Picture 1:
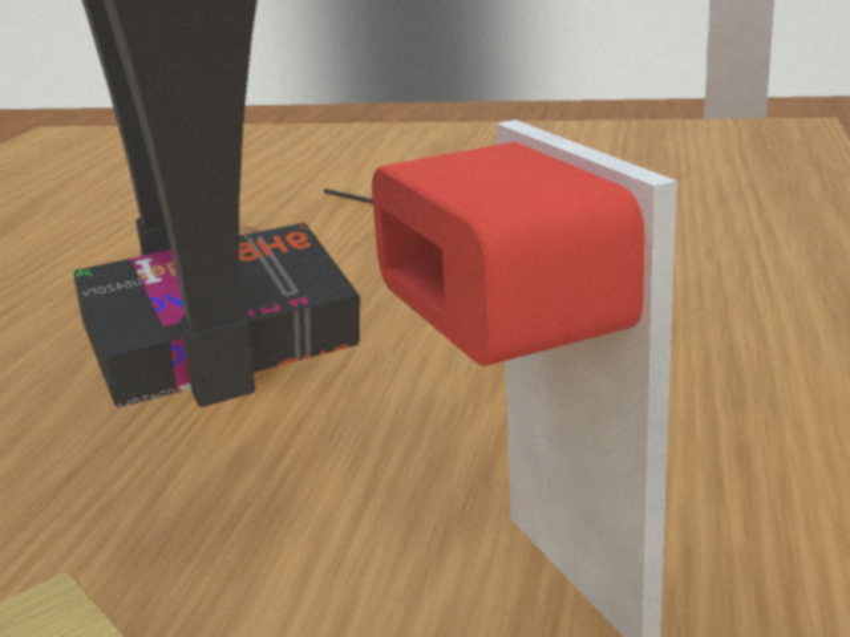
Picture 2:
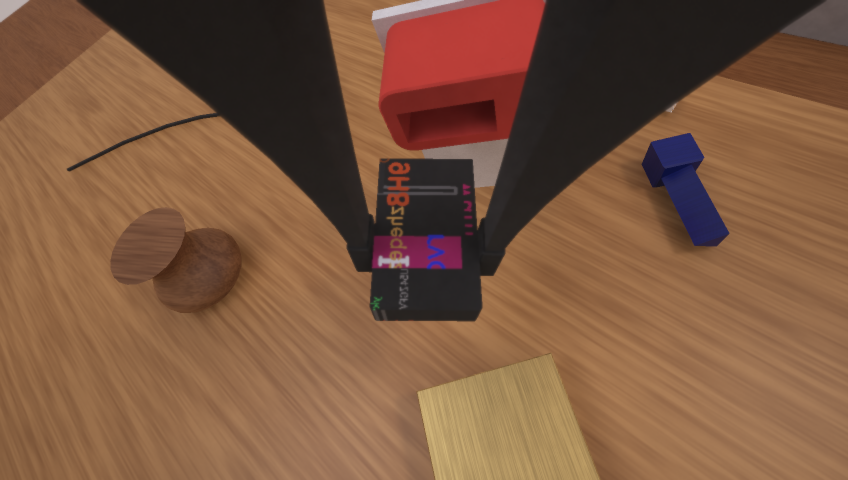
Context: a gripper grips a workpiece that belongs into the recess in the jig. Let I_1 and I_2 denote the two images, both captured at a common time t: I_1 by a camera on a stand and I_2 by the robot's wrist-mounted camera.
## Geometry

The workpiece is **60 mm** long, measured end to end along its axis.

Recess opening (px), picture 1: (411, 260)
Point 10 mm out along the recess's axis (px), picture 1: (374, 268)
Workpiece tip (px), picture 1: (332, 281)

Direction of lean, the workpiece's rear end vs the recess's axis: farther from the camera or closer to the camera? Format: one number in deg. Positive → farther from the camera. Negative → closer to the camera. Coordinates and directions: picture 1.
-1.9

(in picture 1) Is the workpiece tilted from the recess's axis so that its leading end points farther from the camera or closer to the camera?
Farther

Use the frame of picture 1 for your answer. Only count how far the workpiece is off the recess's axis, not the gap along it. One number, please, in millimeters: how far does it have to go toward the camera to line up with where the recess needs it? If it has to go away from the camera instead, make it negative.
+11 mm

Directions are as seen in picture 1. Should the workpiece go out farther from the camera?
No

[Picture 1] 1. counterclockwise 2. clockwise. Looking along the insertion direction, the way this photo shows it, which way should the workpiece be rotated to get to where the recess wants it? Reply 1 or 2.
1

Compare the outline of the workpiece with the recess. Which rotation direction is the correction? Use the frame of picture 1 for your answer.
Counterclockwise
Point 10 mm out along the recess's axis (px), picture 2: (447, 142)
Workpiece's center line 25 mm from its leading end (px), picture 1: (237, 303)
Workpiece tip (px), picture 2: (425, 169)

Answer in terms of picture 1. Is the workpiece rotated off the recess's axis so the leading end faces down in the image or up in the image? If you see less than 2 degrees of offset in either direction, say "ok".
ok
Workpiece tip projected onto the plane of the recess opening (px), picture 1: (397, 266)
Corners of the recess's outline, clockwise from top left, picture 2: (396, 114), (494, 99), (497, 131), (408, 143)
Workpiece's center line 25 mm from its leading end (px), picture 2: (425, 224)
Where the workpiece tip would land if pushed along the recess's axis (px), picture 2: (427, 134)
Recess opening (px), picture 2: (447, 123)

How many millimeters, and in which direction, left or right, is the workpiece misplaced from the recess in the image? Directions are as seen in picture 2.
8 mm, left
